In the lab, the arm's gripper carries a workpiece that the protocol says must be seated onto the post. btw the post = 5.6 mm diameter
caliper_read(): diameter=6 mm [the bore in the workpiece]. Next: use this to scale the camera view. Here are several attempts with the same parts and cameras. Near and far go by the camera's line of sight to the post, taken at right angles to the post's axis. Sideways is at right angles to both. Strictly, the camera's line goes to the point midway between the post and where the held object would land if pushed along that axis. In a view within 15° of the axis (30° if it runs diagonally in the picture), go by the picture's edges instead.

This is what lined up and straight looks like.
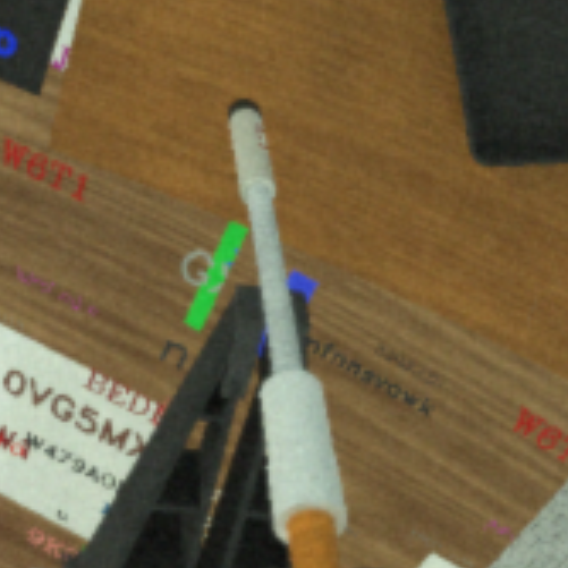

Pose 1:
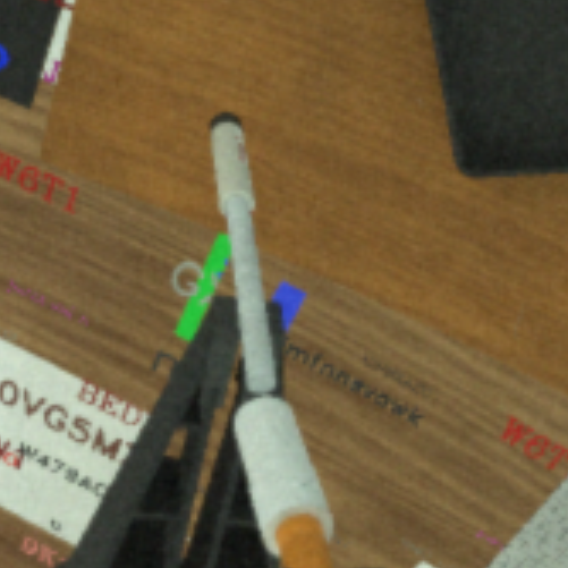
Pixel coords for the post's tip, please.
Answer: (261, 382)
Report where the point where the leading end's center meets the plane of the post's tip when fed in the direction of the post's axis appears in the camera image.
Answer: (260, 394)

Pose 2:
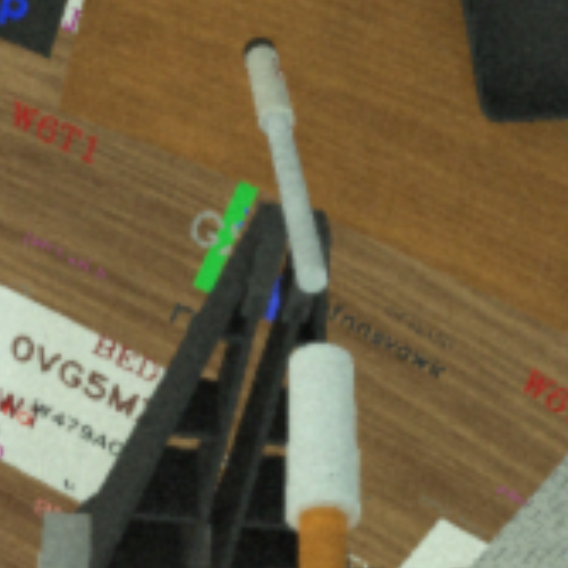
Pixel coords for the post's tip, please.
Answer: (312, 280)
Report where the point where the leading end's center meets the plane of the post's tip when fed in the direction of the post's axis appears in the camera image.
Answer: (308, 298)

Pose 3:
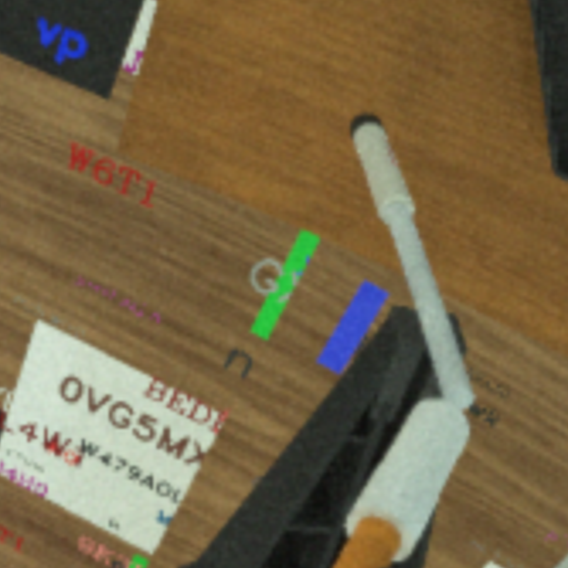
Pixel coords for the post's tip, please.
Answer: (459, 399)
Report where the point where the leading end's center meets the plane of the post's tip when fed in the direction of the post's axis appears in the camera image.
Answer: (436, 406)

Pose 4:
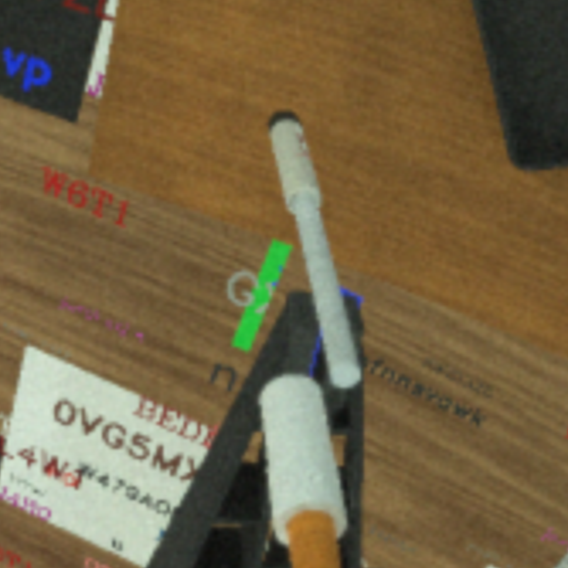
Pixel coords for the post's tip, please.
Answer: (345, 376)
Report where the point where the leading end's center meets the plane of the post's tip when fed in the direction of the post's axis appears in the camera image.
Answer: (289, 387)

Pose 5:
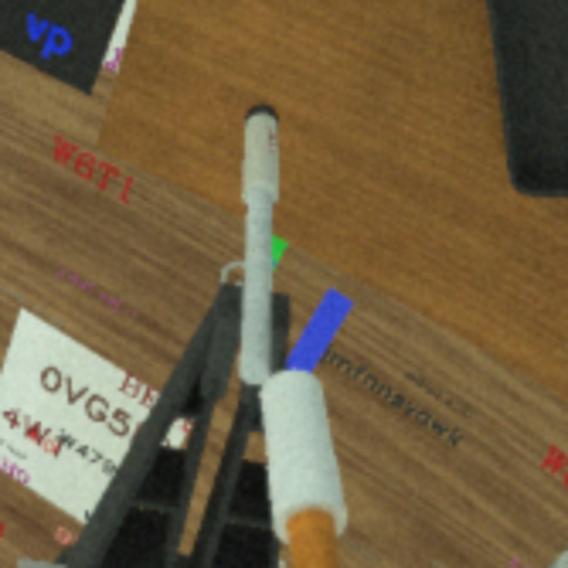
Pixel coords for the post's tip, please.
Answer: (254, 373)
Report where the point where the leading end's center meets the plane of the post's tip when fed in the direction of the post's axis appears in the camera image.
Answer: (291, 380)

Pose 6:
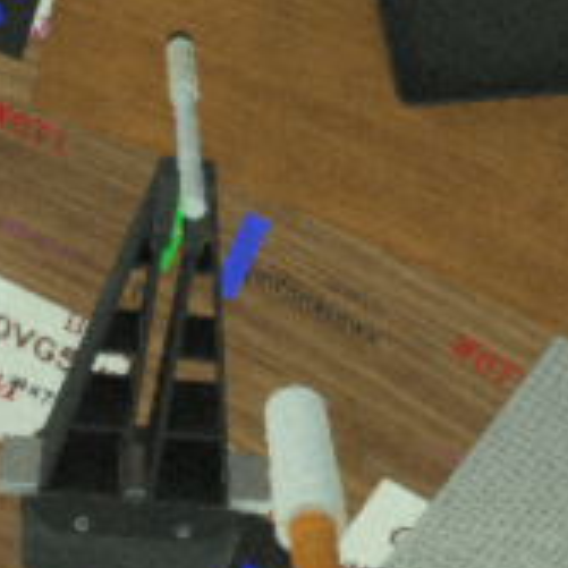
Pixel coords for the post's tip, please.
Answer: (193, 209)
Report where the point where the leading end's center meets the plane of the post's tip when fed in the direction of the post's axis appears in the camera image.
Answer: (260, 208)

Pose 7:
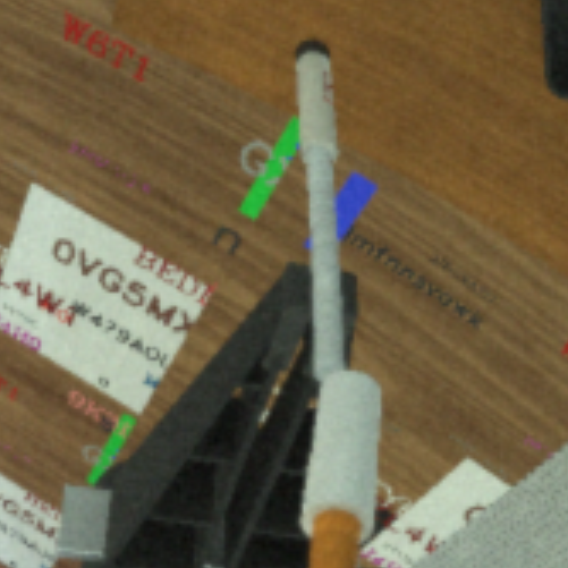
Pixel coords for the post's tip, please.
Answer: (329, 374)
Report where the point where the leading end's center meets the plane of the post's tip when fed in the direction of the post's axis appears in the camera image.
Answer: (350, 374)
